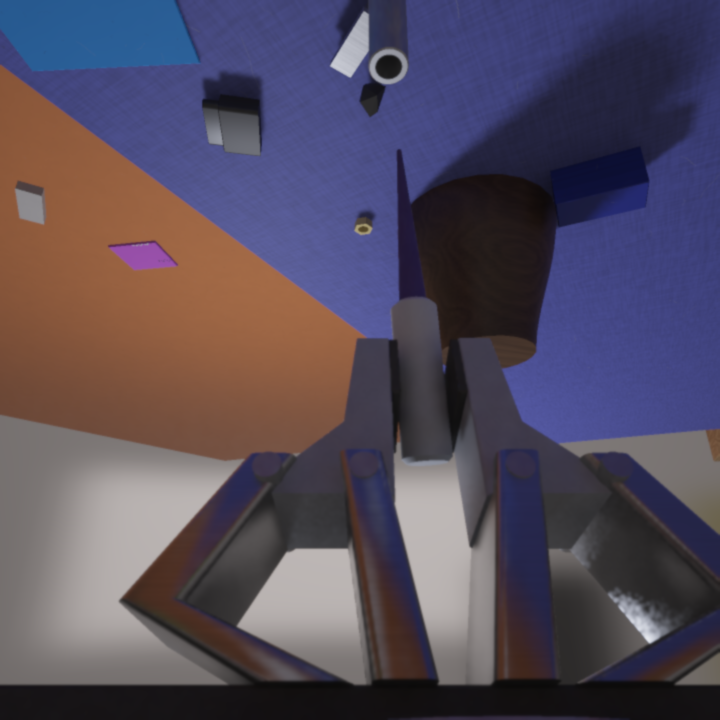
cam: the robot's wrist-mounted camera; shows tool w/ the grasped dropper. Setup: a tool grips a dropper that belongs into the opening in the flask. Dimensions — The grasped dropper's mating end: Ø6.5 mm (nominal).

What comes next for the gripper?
Tilt the dropper's back end 3° left and 3° to the near side, pivoting on its tip. Shift the dropper 2.2 mm left and 3.0 mm to the far side. Then guide it straight in.

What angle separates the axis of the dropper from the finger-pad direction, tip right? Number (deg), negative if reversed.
-3

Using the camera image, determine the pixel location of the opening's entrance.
(388, 67)

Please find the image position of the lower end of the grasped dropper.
(399, 150)

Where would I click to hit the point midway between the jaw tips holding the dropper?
(419, 372)

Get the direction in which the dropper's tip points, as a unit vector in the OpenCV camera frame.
[-0.05, -0.94, 0.33]

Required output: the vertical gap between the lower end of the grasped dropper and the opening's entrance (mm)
34.4

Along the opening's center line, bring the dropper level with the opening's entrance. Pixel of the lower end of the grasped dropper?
(396, 56)

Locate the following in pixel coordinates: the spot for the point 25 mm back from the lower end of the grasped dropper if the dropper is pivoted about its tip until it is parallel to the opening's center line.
(401, 232)
